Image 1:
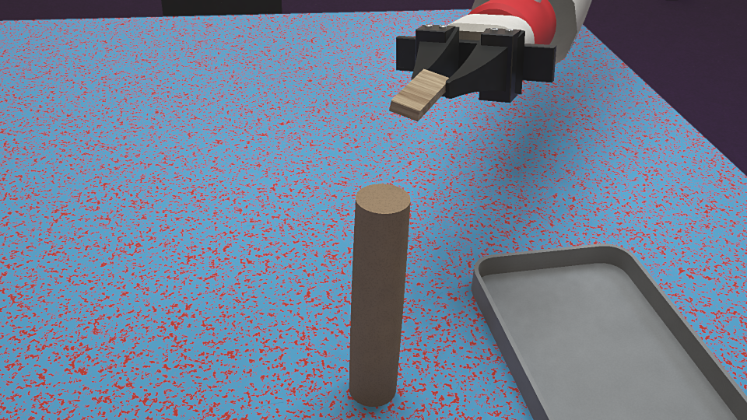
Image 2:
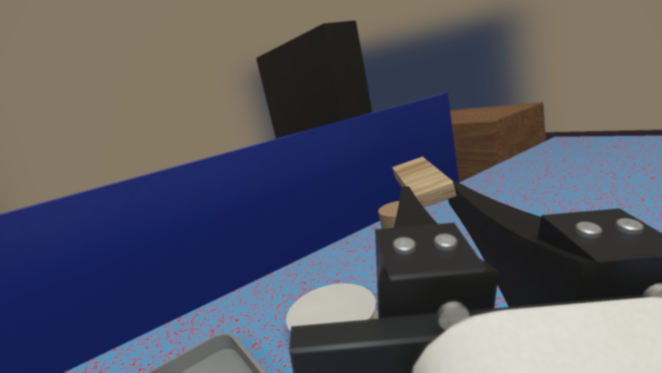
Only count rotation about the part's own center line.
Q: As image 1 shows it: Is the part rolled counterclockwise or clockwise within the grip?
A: Clockwise
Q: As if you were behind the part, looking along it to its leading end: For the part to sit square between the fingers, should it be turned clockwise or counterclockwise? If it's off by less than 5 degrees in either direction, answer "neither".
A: Clockwise
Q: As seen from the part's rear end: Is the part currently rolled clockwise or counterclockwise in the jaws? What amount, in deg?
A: 15 degrees counterclockwise
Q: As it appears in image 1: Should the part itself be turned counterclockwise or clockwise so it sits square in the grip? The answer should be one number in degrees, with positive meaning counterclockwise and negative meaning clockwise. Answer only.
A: +15
